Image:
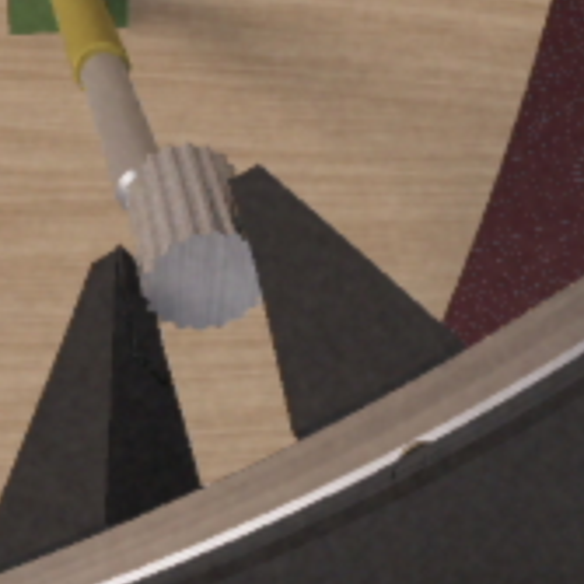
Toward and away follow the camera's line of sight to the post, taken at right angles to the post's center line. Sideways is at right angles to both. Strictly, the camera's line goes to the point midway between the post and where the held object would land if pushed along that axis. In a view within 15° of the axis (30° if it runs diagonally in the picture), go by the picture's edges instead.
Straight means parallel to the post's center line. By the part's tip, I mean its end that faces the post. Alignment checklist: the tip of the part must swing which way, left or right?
left
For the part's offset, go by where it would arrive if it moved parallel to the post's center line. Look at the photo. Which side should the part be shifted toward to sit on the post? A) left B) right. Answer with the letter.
A
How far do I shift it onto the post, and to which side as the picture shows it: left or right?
5.1 mm to the left
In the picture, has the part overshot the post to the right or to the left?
It has overshot to the right.
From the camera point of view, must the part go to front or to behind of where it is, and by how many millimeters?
To behind, 2.2 mm
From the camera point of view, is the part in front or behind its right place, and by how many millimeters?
In front, 2.2 mm
